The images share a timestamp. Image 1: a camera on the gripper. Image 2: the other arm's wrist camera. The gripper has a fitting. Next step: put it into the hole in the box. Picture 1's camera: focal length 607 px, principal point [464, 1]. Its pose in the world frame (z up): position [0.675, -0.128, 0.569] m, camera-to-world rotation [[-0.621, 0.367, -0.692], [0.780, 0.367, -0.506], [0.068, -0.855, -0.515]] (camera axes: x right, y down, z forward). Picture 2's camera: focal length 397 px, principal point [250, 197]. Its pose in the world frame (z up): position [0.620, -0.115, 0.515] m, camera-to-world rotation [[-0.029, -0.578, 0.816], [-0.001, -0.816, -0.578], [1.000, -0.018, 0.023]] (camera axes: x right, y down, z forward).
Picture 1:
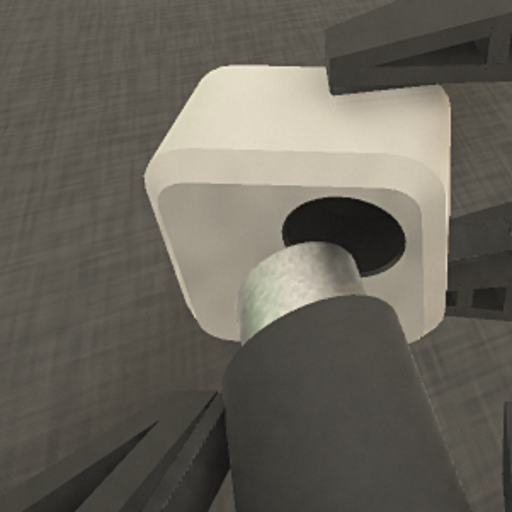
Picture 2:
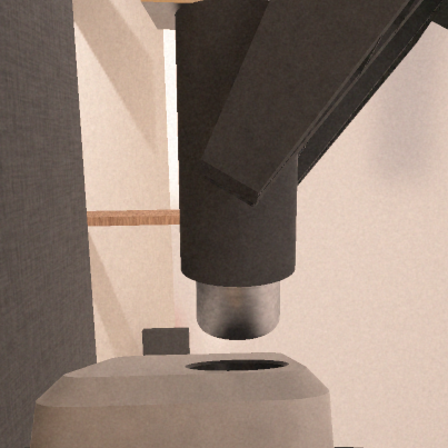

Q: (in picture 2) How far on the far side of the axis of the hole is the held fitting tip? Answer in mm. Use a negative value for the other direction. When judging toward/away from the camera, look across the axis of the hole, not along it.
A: 3.6
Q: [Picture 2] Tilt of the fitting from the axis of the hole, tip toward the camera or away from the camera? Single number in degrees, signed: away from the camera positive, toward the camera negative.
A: 26
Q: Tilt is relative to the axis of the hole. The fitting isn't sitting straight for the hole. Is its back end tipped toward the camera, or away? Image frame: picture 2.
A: Toward
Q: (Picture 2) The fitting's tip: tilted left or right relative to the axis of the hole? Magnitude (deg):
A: Left, 1°
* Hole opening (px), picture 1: [344, 239]
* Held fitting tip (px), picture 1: [296, 282]
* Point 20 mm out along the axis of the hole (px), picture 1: [294, 463]
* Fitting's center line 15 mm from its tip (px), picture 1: [337, 444]
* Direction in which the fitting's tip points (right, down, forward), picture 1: [-0.42, -0.48, 0.77]
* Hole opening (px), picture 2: [237, 364]
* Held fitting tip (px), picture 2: [238, 320]
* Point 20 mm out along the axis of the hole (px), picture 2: [235, 209]
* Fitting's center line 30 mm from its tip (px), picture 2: [238, 95]
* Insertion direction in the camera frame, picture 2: [0.02, 0.96, -0.30]
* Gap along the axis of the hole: 5.3 mm
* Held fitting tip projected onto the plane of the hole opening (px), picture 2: [238, 361]
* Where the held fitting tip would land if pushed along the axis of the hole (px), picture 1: [309, 236]
